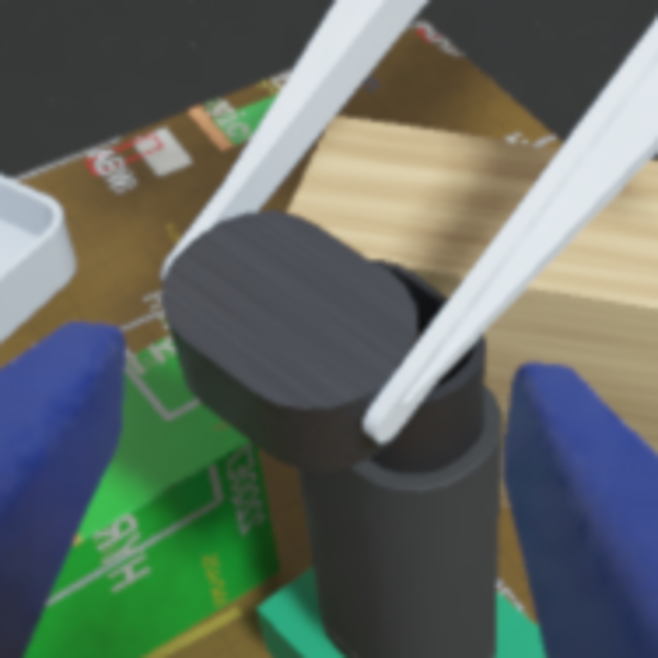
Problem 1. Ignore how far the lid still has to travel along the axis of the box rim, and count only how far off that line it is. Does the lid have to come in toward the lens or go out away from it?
out
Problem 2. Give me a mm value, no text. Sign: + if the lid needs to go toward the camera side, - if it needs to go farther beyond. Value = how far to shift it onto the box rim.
-13
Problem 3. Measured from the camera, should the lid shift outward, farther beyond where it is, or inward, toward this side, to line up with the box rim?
Outward
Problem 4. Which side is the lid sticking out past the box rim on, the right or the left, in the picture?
left
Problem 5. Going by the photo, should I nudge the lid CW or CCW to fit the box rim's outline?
Nudge it 7° CW.
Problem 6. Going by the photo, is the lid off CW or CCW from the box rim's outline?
It's off 7° CCW.
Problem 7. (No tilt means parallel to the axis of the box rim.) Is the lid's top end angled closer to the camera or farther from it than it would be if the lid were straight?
It's angled closer to the camera.
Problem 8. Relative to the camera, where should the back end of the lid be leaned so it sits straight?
Away from the camera
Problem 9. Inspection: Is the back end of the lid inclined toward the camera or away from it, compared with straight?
The back end is inclined 6° toward the camera.
